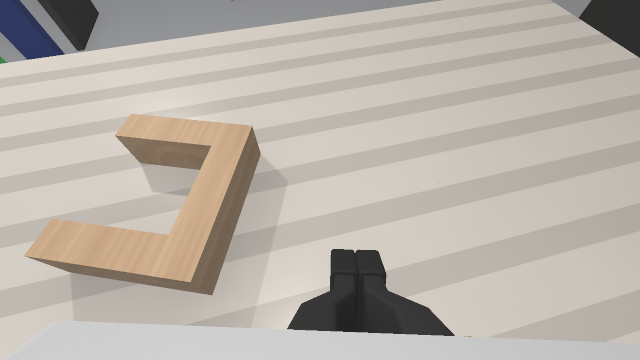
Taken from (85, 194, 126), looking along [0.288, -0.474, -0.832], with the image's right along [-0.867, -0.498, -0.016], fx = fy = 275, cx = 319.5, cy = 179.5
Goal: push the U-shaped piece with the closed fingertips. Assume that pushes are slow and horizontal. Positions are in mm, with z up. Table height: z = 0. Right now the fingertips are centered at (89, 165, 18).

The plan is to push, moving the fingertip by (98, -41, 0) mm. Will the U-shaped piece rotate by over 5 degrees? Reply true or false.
true

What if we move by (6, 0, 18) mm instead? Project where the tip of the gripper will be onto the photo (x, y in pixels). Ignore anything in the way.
(342, 256)
